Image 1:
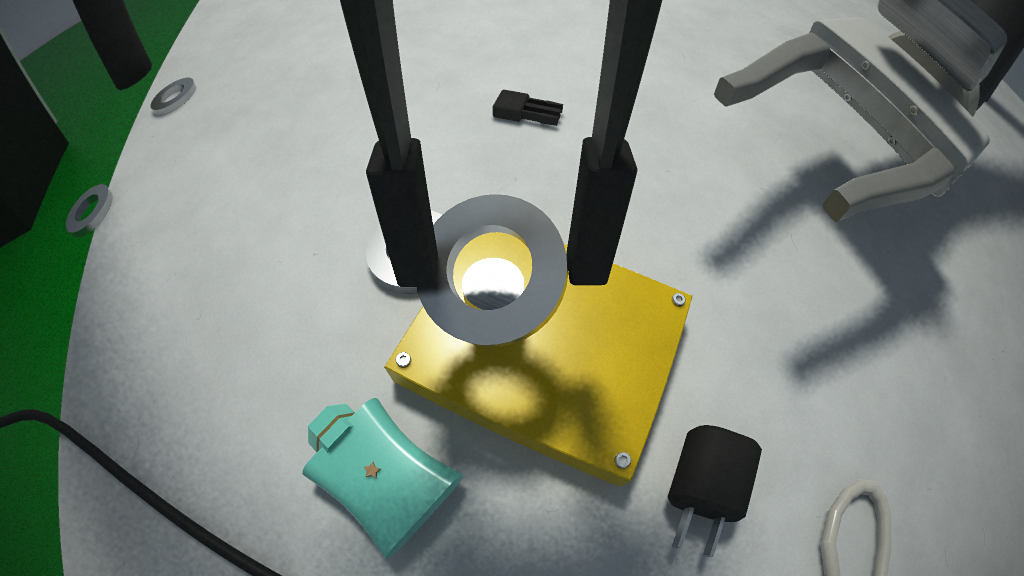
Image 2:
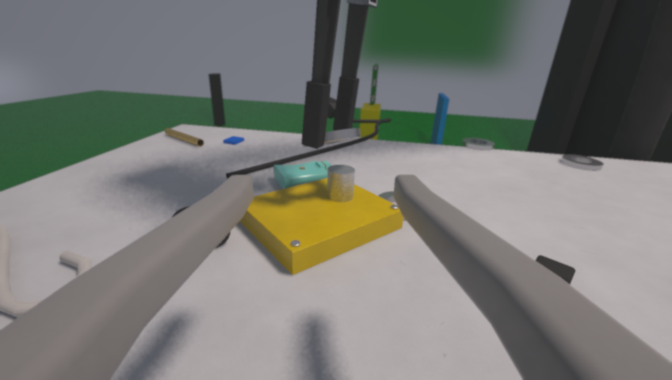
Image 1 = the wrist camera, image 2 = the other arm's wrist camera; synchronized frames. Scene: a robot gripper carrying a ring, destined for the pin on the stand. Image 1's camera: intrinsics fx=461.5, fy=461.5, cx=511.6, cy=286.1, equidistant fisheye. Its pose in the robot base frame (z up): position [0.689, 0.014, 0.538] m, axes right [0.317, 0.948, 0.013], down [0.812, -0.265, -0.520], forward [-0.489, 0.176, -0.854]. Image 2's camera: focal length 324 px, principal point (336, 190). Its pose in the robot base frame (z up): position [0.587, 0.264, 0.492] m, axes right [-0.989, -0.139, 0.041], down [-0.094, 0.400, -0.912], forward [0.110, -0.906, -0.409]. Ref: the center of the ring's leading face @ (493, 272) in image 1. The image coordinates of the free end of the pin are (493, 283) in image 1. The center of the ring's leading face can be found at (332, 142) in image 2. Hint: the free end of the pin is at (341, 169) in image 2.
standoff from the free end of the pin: 20 mm
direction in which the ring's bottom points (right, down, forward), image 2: [0.17, 0.98, 0.10]

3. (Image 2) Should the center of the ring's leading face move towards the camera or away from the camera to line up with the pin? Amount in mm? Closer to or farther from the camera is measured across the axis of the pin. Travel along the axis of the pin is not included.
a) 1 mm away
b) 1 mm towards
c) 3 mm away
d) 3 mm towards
d

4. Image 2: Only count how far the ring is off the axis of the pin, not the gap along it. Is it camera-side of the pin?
No.

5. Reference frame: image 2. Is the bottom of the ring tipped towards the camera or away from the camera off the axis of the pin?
towards

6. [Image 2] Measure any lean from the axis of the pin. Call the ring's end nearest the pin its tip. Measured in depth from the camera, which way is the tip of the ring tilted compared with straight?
Toward the camera
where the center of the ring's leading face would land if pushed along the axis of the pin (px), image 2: (331, 167)
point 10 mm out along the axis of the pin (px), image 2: (341, 156)
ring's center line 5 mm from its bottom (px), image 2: (330, 135)

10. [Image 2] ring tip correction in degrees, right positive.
-12

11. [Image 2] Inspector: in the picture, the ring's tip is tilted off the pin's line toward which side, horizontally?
Right
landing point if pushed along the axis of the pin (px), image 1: (494, 305)
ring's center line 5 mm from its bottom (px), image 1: (489, 267)
